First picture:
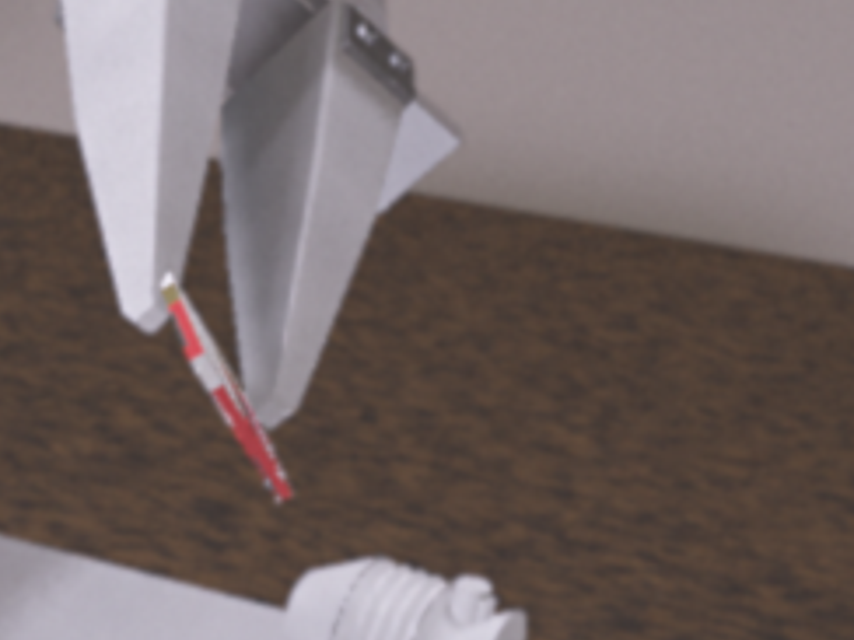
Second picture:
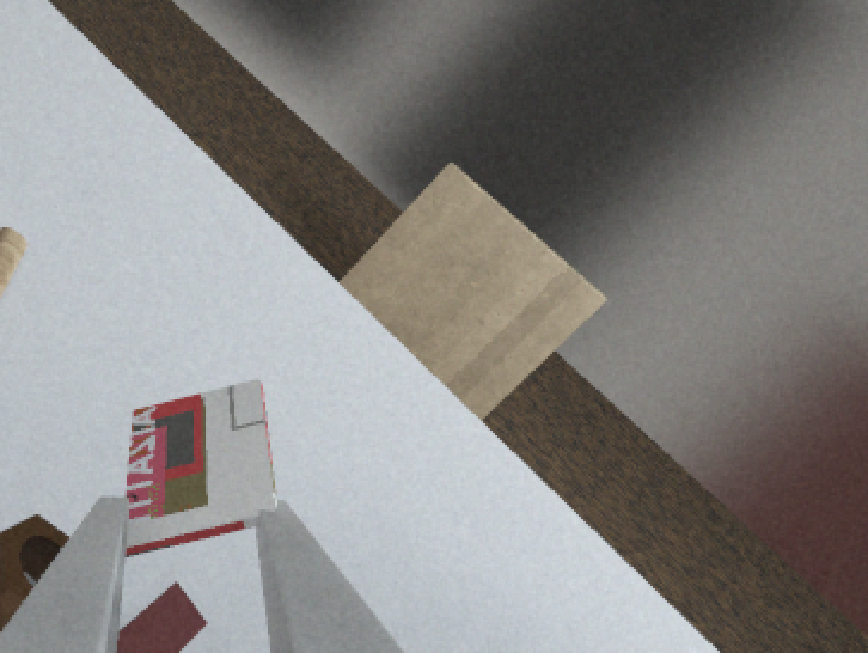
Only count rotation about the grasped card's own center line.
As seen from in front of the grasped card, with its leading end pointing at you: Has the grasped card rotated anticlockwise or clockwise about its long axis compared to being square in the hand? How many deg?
clockwise, 18°

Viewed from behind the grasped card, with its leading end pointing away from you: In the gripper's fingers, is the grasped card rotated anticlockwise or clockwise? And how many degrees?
anticlockwise, 18°

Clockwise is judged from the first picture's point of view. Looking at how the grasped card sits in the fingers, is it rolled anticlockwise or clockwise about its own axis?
clockwise

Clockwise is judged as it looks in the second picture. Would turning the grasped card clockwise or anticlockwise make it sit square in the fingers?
clockwise
